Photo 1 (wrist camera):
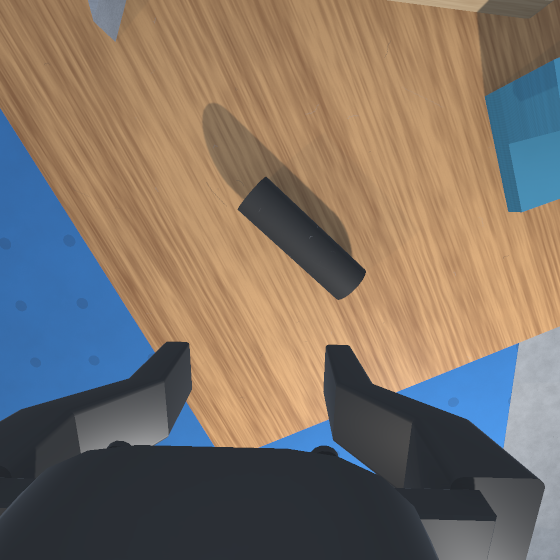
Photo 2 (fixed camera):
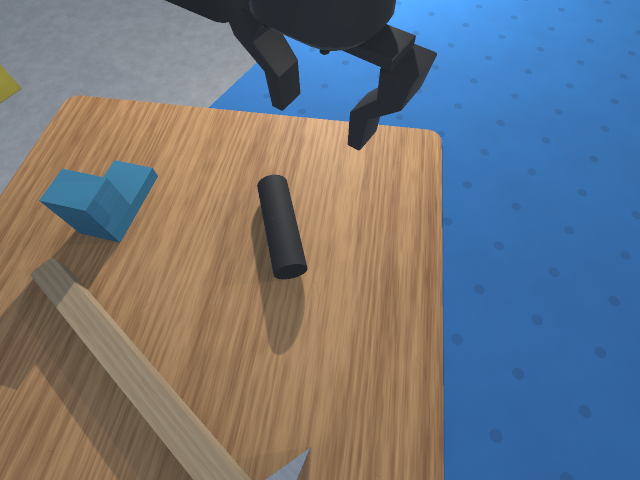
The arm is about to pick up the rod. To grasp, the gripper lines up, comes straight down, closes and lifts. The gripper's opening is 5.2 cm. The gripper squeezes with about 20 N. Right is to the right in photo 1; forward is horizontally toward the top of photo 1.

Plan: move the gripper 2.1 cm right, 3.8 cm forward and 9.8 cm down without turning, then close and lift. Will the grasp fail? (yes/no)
yes
